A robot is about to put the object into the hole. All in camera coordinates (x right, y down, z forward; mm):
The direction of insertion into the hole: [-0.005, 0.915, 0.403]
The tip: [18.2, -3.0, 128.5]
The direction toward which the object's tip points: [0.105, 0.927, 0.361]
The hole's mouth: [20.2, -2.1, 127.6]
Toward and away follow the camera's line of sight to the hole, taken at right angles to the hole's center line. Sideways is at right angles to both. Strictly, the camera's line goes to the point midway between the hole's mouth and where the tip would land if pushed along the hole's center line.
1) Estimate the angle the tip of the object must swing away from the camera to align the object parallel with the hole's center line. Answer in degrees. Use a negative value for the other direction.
1.4

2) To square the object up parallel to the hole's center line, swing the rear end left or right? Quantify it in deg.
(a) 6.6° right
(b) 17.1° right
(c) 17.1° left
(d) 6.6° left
a

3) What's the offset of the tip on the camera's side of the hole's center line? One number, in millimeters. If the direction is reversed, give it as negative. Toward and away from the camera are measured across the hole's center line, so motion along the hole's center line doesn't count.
-0.9

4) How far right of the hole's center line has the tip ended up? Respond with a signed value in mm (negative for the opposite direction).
-2.1
